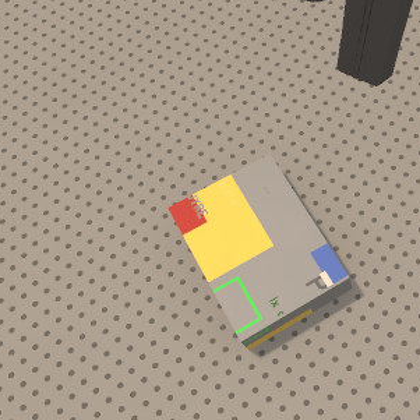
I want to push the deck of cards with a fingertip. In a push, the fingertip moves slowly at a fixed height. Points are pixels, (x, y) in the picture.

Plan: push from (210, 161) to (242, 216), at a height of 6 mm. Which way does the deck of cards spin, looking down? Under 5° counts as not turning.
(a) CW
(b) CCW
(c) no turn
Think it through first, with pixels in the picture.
In the picture, it goes mostly down.
The center of mass is at (259, 248).
The push's line passes through the center of mass.
Pushing down, through the center of mass, slides it with almost no turn.
Answer: c
